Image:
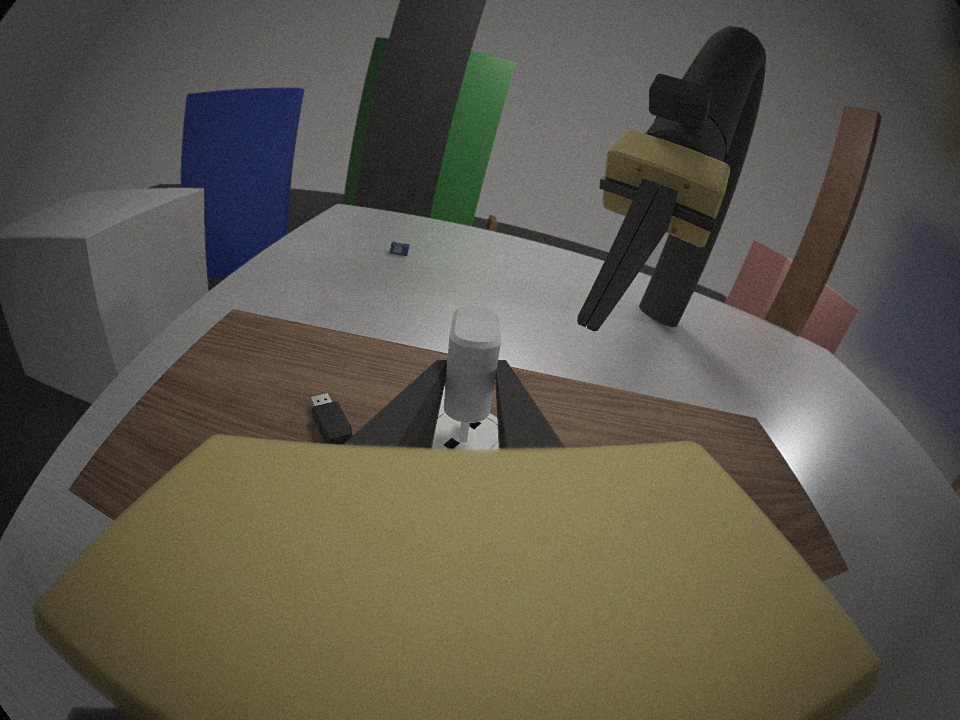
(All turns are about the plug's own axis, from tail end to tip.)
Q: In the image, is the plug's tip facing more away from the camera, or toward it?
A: away

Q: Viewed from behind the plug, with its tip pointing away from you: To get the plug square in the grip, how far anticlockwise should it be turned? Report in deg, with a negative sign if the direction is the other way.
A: -1
